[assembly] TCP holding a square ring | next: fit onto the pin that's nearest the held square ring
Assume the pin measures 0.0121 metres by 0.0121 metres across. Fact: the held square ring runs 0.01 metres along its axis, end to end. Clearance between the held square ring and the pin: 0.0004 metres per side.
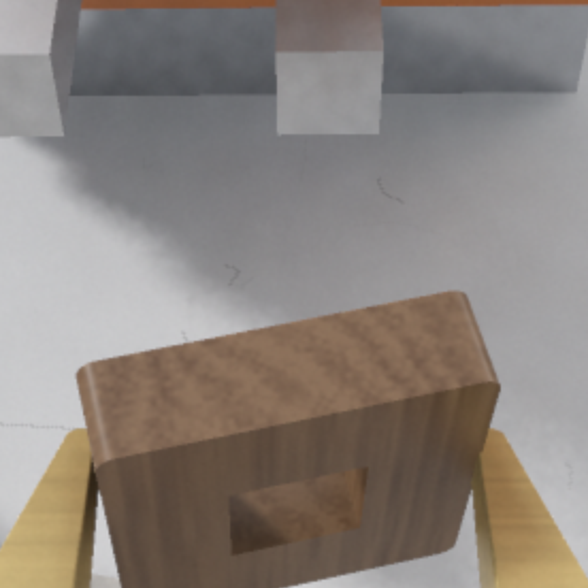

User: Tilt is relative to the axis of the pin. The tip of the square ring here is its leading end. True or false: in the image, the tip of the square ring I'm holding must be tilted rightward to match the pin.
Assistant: True
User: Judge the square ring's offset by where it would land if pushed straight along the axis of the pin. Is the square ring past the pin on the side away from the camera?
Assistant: No
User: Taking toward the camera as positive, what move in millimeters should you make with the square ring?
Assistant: -1.1 mm
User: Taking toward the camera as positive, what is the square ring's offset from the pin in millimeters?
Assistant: 1.1 mm
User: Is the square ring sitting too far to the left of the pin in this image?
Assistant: Yes
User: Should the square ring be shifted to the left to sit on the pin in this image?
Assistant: No
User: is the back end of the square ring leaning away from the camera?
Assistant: yes
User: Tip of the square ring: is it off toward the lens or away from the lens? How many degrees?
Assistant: Toward the lens, 8°
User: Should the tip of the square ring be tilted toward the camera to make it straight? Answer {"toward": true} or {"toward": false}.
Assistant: {"toward": false}
